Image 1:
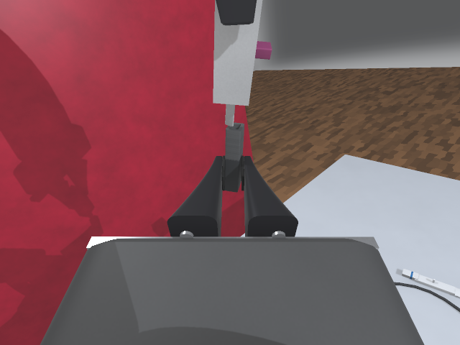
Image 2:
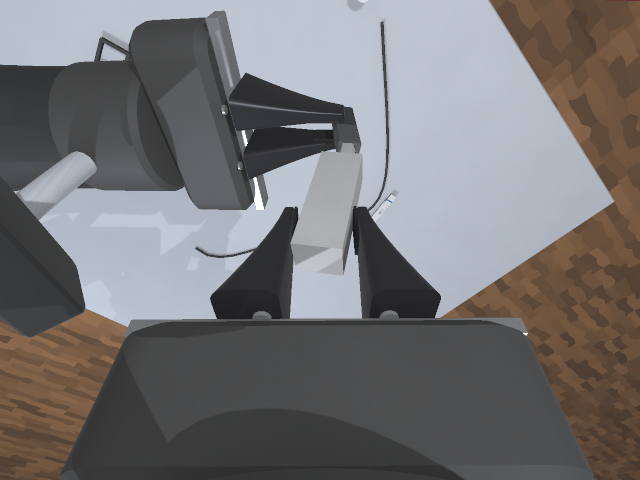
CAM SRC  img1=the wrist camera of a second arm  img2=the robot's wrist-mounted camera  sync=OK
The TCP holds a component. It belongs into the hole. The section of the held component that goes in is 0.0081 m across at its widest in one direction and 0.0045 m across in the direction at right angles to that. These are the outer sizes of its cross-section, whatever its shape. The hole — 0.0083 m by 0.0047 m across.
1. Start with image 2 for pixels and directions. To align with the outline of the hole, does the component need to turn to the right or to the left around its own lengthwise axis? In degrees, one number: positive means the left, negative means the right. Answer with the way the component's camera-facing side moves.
-12

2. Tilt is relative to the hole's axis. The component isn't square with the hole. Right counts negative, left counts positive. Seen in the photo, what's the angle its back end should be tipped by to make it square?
-15°

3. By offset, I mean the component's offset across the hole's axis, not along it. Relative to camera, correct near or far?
Far

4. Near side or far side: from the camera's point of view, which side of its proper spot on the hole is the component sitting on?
Near side
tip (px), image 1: [229, 122]
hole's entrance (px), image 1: [235, 126]
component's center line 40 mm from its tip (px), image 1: [235, 42]
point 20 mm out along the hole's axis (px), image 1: [236, 88]
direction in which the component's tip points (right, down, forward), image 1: [-0.08, 0.69, 0.72]
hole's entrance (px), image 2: [348, 149]
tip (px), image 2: [347, 146]
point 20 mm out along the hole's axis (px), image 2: [353, 172]
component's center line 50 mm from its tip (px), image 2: [329, 217]
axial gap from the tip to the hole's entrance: 3 mm
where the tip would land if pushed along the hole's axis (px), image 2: [347, 143]
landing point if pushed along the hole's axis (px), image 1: [229, 126]

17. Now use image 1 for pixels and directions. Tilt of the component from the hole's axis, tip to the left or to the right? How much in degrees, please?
left, 2°
